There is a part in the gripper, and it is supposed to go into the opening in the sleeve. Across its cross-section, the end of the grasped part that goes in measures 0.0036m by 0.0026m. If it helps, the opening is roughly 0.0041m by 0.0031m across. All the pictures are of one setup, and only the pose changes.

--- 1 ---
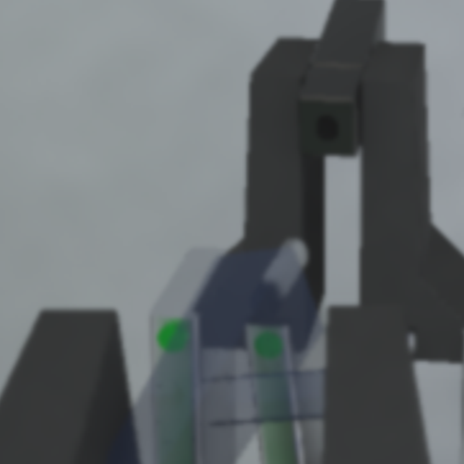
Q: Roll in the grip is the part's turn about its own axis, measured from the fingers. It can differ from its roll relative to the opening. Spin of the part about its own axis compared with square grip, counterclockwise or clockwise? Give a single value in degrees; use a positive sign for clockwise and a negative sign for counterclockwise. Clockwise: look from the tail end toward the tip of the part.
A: -17
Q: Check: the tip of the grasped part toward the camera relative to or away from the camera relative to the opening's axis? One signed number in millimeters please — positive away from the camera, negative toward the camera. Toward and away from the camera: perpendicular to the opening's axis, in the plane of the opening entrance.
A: 1.0
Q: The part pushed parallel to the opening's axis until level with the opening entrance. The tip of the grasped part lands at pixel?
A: (331, 136)
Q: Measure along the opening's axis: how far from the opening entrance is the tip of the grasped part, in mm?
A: 29.5 mm

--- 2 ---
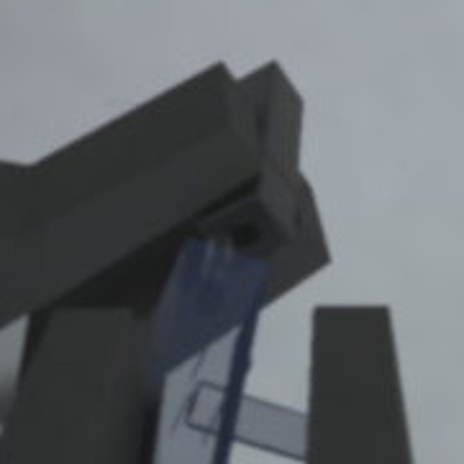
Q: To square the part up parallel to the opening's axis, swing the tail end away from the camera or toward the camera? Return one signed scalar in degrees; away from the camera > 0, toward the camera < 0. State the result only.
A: 0
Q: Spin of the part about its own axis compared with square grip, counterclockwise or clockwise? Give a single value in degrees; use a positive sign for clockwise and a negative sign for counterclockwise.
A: 24
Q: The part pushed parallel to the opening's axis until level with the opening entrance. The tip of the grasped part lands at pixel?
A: (221, 235)
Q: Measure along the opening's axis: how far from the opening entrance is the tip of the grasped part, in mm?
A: 2.2 mm

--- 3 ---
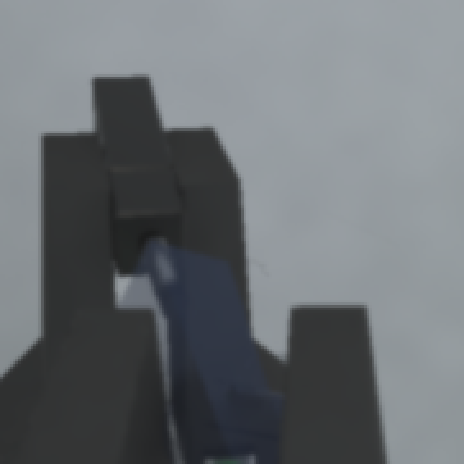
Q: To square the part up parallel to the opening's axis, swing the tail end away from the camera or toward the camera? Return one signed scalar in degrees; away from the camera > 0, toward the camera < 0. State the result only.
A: -1
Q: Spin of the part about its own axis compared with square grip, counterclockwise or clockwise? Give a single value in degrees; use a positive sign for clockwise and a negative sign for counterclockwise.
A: 31
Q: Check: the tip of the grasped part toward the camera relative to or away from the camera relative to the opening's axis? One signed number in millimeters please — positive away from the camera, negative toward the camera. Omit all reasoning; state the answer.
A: -1.2
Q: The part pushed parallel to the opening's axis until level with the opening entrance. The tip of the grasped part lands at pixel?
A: (150, 236)
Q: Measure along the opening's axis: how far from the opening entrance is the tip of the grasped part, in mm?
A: 2.7 mm

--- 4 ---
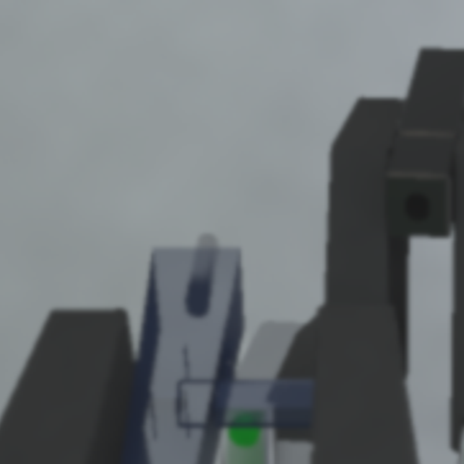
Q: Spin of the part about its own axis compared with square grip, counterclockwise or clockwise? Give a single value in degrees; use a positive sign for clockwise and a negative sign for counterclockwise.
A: 1
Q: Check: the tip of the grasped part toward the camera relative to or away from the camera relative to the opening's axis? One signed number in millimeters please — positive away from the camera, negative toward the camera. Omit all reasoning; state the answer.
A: 8.5
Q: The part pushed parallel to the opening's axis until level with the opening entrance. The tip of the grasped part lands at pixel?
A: (229, 201)
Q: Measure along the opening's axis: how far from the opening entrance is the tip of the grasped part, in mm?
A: 10.4 mm

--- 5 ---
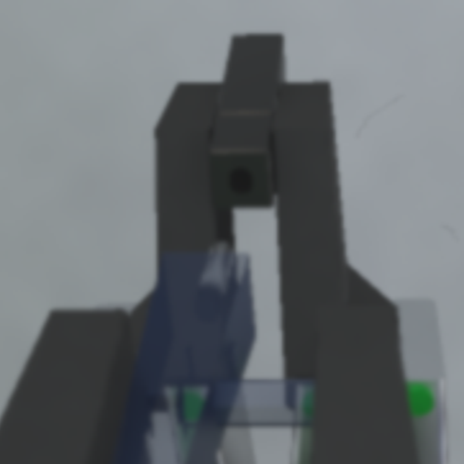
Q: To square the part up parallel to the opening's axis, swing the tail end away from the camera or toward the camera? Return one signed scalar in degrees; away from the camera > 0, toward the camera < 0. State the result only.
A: 2
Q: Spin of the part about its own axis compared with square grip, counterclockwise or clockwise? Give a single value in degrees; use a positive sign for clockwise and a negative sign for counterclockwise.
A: -1
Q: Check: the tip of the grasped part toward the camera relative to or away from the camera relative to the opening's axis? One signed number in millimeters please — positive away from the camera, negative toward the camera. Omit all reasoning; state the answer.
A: -0.6
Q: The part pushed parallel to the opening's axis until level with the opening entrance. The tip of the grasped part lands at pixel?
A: (235, 176)
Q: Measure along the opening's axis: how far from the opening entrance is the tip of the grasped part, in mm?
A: 18.7 mm

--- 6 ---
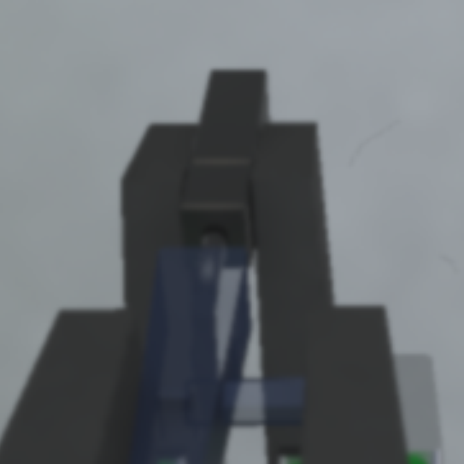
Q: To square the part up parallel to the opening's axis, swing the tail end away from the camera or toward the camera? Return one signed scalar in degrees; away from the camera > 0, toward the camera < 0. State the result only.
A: 0
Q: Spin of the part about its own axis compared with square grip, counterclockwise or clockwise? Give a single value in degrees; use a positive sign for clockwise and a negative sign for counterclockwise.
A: 0
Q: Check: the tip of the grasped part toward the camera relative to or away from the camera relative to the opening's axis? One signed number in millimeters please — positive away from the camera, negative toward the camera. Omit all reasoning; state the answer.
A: 0.0
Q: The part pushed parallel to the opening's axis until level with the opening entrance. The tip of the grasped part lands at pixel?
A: (215, 238)
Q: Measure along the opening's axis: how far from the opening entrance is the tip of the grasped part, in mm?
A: 1.4 mm

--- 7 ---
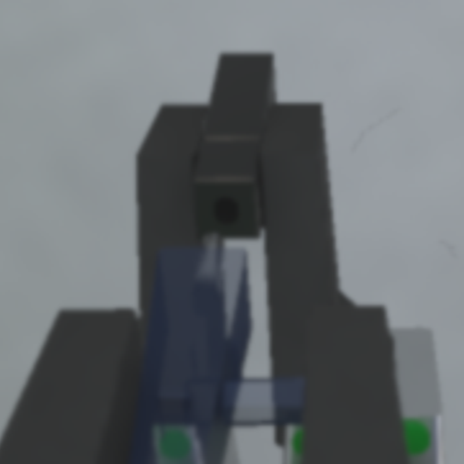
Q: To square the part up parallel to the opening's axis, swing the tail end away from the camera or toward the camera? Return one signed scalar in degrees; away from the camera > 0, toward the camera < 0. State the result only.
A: 0
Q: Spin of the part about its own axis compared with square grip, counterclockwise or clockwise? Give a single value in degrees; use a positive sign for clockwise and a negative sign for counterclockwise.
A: 0
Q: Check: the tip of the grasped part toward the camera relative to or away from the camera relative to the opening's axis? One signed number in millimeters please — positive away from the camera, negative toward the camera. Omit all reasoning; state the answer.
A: -0.8
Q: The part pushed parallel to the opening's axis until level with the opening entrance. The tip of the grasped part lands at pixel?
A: (221, 204)
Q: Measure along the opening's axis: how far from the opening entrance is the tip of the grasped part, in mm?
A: 9.4 mm

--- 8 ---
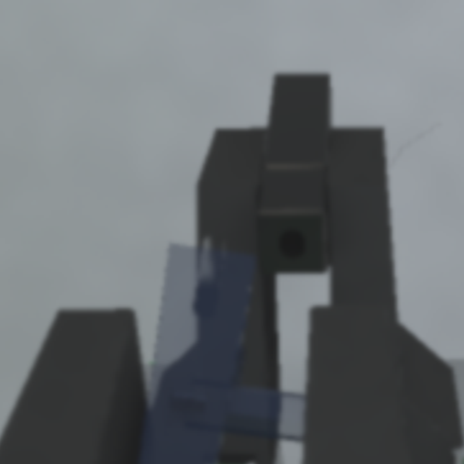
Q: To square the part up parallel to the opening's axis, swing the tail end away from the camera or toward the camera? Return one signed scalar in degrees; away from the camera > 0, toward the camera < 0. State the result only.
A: 1
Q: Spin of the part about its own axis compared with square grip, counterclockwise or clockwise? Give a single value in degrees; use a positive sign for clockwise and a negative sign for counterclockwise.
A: 12
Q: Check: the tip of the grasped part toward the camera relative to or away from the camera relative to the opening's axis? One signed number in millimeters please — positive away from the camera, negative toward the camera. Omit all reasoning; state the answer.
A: 1.7
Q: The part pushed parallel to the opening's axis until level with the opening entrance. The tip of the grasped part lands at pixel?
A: (214, 246)
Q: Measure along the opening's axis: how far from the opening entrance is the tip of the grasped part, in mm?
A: 0.2 mm
